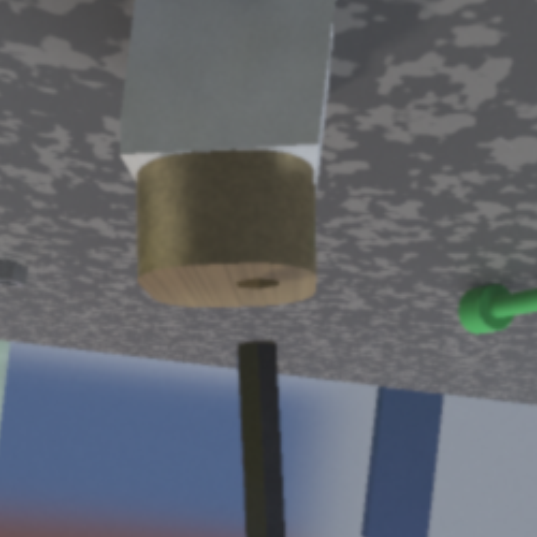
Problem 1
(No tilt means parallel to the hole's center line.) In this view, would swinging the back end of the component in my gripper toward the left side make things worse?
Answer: No

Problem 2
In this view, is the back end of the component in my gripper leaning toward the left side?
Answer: No

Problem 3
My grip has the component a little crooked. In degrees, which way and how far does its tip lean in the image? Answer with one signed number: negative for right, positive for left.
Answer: 2°
